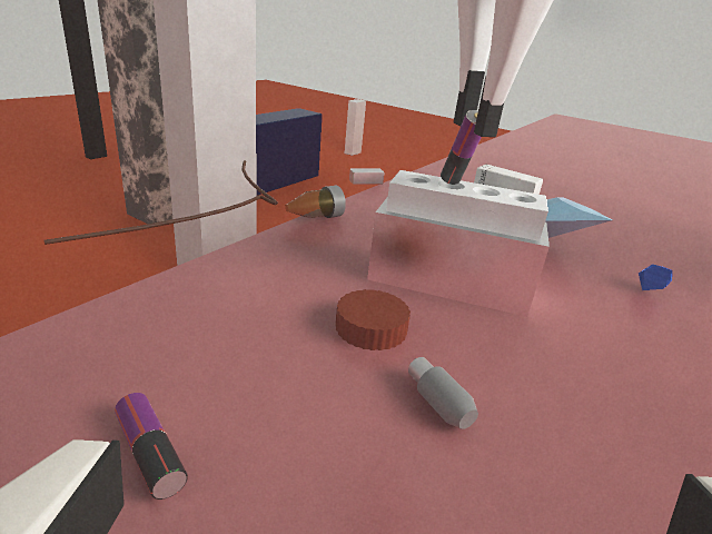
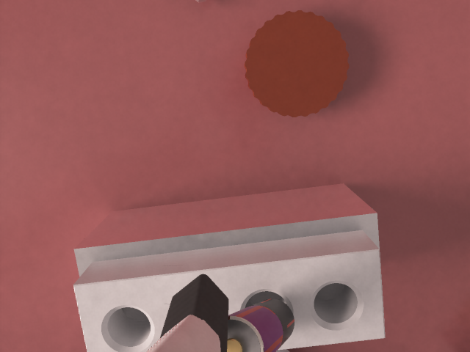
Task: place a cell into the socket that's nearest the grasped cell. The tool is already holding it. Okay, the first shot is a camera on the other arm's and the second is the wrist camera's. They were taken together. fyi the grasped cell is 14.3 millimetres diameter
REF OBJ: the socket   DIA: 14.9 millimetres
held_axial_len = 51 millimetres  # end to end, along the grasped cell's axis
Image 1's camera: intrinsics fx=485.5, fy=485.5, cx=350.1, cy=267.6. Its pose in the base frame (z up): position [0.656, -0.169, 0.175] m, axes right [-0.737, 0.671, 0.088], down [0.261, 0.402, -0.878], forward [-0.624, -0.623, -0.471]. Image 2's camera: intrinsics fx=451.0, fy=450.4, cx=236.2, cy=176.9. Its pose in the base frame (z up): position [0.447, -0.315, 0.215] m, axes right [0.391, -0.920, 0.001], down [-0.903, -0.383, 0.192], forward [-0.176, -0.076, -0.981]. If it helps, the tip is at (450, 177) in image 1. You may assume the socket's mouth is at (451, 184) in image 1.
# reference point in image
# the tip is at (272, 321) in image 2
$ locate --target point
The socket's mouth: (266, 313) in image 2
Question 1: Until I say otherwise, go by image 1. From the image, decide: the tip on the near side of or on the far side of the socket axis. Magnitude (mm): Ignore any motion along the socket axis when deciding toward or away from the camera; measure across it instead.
Far side, 0.3 mm
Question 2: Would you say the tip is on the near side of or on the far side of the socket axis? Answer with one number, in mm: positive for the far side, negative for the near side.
0.3
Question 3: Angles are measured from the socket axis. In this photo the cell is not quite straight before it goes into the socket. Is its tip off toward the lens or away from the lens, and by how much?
Away from the lens, 23.9°
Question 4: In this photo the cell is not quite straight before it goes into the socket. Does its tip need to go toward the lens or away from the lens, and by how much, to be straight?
Toward the lens, 23.9°
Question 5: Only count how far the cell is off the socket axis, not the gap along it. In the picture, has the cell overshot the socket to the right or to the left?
It has overshot to the left.
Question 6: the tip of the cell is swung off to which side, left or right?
left
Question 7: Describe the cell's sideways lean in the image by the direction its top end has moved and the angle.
Right, 10.7°
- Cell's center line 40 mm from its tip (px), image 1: (471, 130)
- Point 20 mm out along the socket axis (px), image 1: (457, 156)
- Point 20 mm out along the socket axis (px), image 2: (271, 347)
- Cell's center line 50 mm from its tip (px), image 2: (232, 349)
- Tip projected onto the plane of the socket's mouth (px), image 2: (271, 313)
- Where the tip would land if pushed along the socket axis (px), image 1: (449, 184)
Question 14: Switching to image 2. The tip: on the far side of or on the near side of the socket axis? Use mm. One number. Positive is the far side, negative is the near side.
0.3
